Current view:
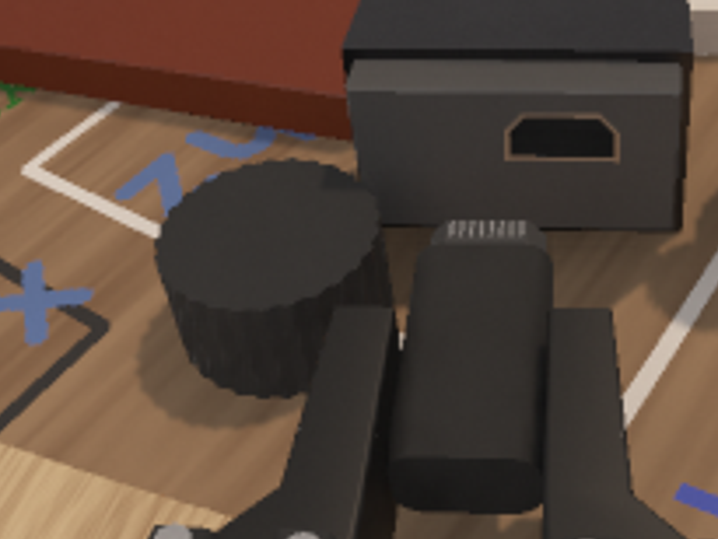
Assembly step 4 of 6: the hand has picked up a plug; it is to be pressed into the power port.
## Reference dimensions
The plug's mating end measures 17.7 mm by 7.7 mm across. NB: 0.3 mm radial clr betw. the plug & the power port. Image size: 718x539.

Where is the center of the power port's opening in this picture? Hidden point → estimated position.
[561, 137]

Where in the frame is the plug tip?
[489, 237]

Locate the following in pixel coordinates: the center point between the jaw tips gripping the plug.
[476, 361]

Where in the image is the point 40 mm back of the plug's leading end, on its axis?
[469, 442]

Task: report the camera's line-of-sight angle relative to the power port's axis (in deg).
36.3°

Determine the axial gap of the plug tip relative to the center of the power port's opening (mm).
26.1 mm

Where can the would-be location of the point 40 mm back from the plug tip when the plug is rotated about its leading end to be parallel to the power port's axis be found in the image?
[461, 439]

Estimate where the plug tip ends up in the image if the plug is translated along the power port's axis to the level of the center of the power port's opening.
[503, 138]

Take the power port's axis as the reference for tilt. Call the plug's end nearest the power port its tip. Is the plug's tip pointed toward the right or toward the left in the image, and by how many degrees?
Toward the left, 1.6°

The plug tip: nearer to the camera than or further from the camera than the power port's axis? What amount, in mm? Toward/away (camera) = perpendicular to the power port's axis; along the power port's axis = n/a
Further, 1.5 mm

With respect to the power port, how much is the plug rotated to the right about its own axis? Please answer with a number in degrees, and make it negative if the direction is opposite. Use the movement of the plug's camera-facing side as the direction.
0.0

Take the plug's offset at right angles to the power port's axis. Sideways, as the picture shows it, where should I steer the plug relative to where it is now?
Further right

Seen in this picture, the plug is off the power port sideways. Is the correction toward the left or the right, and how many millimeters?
Toward the right, 10.0 mm
